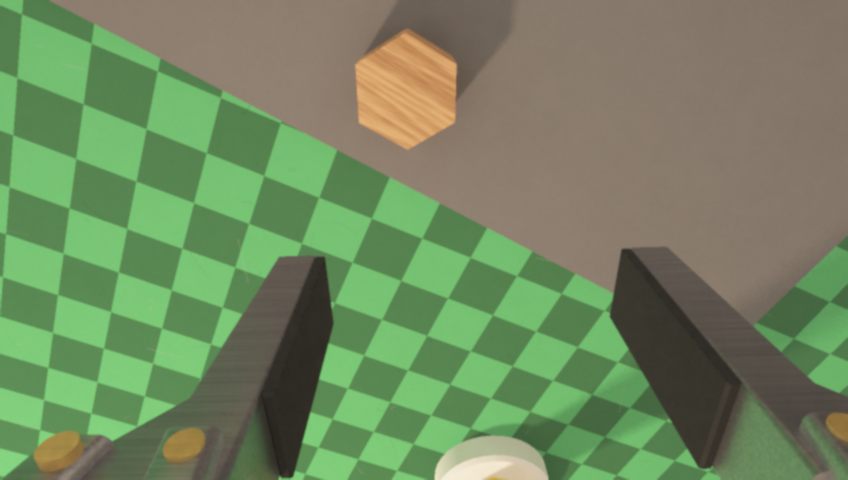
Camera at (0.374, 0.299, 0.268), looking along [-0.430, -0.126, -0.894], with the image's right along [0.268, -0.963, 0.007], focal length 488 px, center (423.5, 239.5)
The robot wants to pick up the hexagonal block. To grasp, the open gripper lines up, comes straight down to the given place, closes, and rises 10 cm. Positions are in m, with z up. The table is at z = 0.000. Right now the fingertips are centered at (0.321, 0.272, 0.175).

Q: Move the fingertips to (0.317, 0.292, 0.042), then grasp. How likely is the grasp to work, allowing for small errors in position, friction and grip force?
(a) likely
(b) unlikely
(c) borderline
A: b

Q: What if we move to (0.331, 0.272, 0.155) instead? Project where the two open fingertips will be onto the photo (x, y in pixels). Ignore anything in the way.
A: (350, 214) and (603, 207)

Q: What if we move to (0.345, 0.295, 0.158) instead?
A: (266, 140) and (546, 132)

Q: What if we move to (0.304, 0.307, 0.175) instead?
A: (167, 316) and (444, 309)

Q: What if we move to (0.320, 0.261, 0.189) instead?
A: (374, 344) and (690, 336)

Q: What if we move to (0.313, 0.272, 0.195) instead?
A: (305, 377) and (635, 369)

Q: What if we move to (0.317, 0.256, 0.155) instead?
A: (398, 274) and (637, 268)

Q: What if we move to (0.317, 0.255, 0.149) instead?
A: (403, 265) and (632, 259)

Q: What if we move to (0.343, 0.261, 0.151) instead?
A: (406, 178) and (660, 171)
